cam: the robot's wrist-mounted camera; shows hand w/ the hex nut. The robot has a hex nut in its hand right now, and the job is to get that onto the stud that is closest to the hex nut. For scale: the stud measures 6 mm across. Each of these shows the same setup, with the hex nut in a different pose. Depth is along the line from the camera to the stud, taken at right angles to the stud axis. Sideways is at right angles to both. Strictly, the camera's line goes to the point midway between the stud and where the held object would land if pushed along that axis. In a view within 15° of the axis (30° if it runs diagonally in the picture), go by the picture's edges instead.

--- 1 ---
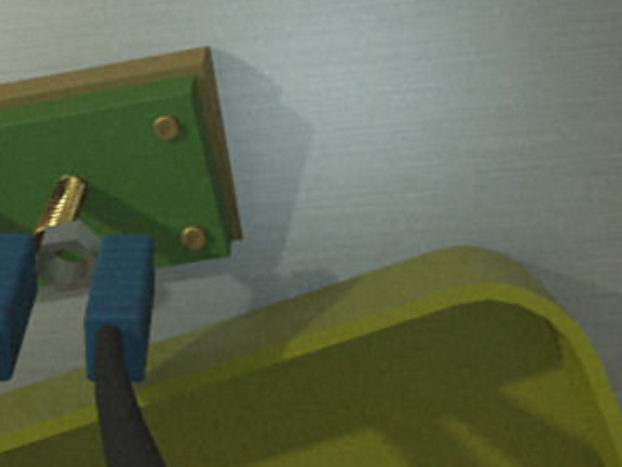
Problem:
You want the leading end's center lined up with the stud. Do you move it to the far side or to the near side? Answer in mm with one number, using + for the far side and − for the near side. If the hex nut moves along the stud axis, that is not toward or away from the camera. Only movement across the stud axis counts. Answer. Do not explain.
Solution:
2.3
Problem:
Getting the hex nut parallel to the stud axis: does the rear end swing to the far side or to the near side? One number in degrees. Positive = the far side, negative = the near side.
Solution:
-6

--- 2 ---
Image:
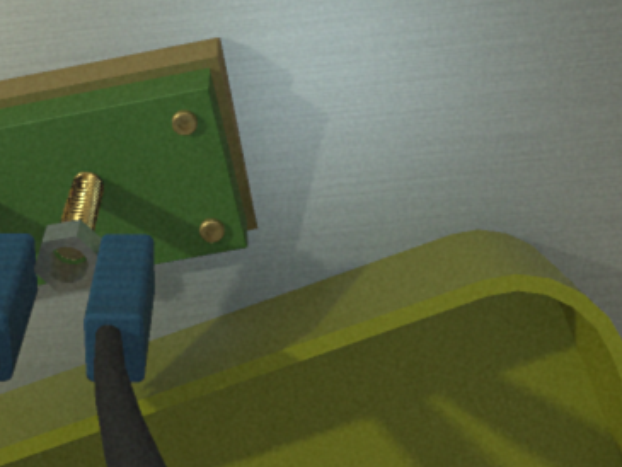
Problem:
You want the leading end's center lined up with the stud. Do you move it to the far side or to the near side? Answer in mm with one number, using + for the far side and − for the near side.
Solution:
0.0
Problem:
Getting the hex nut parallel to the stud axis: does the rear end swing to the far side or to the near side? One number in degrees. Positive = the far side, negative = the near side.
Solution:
0

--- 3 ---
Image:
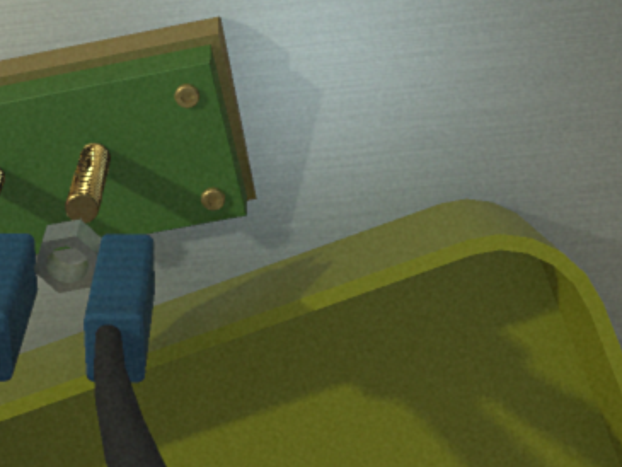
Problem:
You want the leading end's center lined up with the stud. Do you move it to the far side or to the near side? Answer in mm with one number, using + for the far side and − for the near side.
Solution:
-0.2
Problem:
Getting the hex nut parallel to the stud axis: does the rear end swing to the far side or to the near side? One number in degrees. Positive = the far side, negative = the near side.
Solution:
0

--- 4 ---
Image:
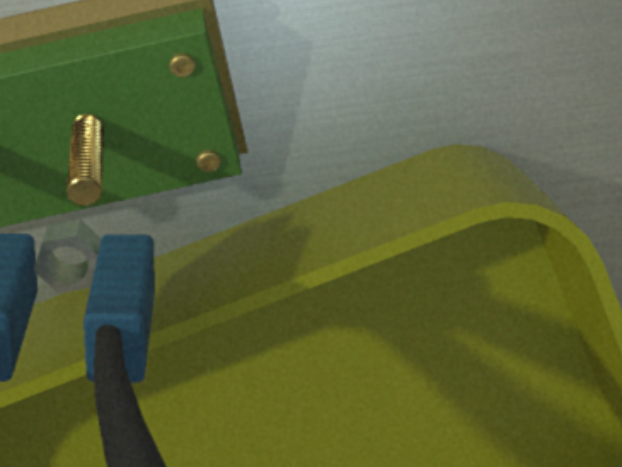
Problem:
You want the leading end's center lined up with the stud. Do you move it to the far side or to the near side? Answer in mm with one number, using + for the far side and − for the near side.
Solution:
-3.6
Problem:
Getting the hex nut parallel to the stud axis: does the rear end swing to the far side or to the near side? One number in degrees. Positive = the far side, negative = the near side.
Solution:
8

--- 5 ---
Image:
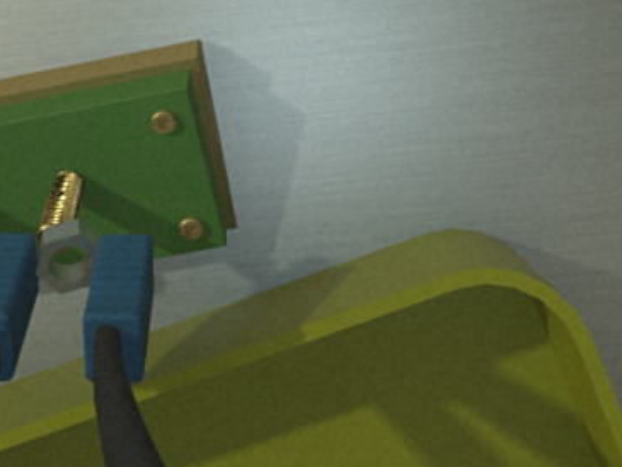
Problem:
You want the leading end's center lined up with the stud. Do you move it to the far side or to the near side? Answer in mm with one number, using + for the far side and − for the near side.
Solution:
2.1
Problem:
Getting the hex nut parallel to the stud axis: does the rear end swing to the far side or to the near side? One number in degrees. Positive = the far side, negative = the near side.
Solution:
4

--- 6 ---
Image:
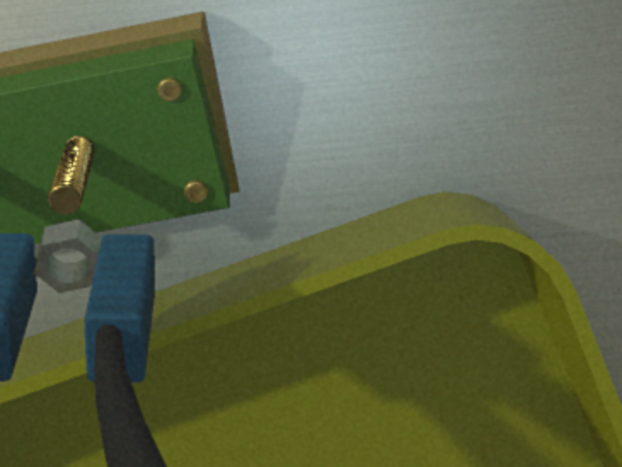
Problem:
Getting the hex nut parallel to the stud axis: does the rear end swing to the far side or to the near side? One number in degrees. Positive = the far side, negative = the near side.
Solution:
-3

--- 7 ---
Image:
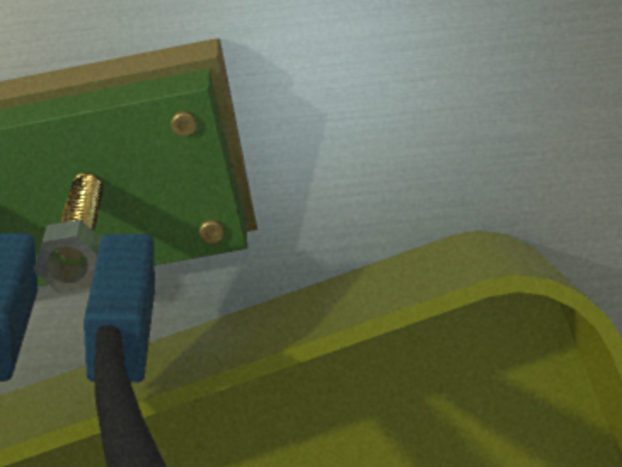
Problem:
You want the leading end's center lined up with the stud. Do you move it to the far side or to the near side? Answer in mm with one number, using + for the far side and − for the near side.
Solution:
0.0
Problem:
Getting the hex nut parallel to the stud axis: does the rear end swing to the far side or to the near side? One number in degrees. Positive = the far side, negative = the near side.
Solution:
0

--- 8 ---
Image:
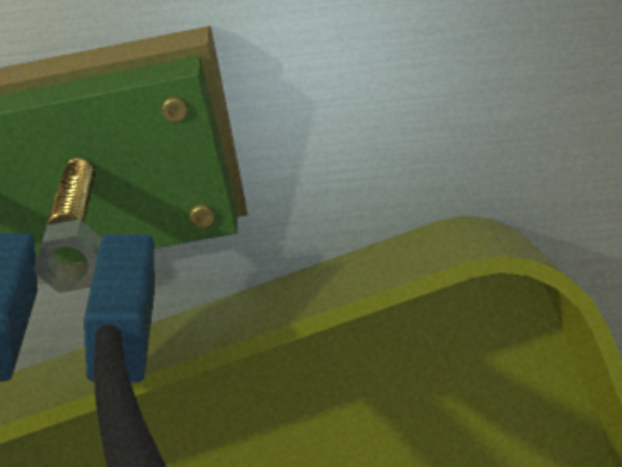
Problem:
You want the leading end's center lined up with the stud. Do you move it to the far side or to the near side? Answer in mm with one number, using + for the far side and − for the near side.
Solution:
-0.7
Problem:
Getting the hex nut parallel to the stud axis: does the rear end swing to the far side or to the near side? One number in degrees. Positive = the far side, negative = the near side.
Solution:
0
